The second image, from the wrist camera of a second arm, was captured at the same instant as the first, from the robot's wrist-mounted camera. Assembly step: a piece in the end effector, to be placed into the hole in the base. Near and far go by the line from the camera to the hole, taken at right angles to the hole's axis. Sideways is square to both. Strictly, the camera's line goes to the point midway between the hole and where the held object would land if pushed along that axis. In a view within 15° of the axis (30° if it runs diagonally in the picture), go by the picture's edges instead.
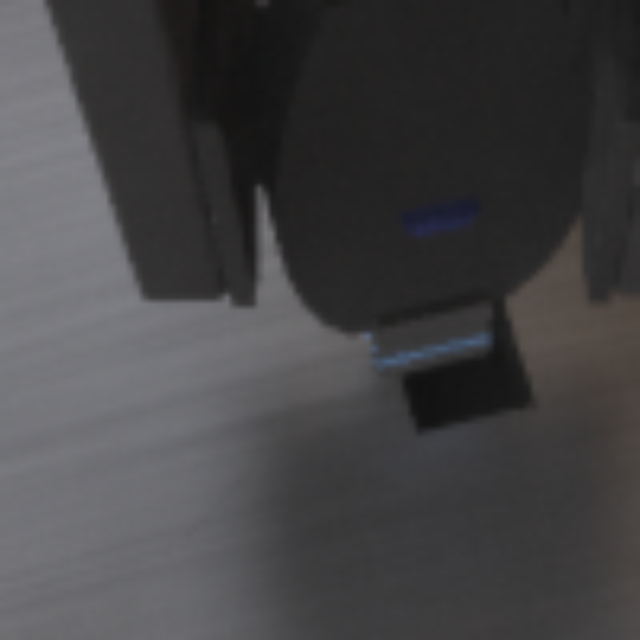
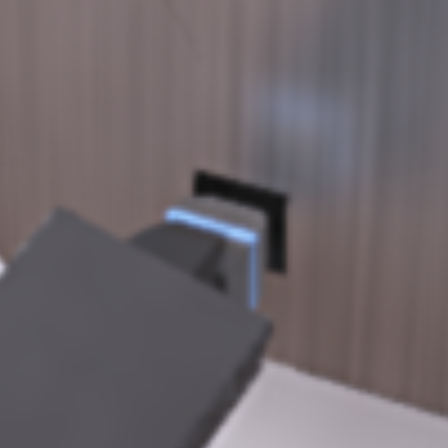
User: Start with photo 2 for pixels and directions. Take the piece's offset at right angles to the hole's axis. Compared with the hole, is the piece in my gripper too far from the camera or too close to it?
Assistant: It's too close to the camera.

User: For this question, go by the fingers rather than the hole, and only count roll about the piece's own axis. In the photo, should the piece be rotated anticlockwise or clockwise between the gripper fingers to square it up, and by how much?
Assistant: It should be rotated 14° clockwise between the fingers.

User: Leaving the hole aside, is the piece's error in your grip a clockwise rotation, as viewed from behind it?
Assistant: No

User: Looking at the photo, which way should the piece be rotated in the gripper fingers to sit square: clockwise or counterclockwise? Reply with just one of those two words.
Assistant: clockwise
